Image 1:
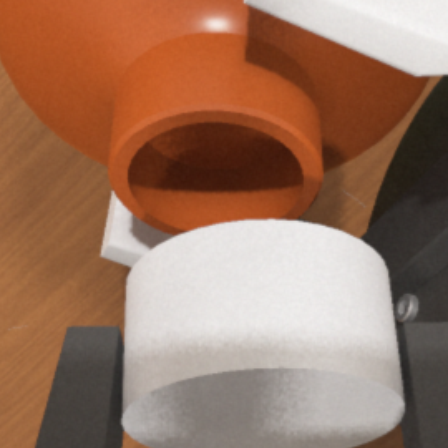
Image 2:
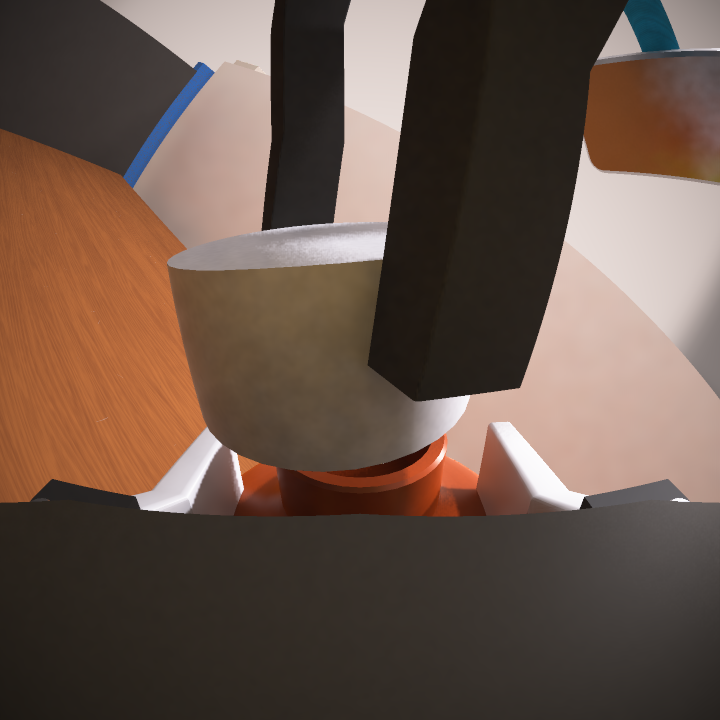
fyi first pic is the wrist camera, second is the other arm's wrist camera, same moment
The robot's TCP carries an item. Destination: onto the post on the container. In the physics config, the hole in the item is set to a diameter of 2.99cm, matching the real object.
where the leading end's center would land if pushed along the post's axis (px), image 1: [256, 211]
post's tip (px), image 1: [215, 183]
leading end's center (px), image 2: [334, 381]
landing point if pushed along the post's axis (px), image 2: [337, 459]

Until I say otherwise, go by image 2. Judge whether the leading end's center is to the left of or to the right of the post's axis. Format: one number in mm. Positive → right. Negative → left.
-3.6

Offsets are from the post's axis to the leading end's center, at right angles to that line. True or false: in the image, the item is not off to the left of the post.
False
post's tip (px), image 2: [359, 430]

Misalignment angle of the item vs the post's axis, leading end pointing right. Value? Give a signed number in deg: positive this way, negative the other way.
+2
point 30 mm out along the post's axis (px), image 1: [211, 389]
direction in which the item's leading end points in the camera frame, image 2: [0.04, 0.90, 0.44]

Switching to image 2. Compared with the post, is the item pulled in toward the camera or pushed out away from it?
Pulled in
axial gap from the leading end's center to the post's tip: 12.7 mm
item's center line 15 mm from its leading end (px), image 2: [325, 265]
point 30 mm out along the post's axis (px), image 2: [359, 239]
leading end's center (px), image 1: [257, 288]
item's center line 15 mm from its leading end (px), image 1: [262, 395]

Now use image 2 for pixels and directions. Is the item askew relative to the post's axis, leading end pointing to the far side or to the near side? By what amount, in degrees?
far side, 3°

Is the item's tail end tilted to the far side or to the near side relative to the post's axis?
near side

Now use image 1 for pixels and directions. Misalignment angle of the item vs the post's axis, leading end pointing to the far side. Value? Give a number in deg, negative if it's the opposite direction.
-4

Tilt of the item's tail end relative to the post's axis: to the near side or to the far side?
far side

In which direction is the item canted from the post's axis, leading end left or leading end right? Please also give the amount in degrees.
left, 2°
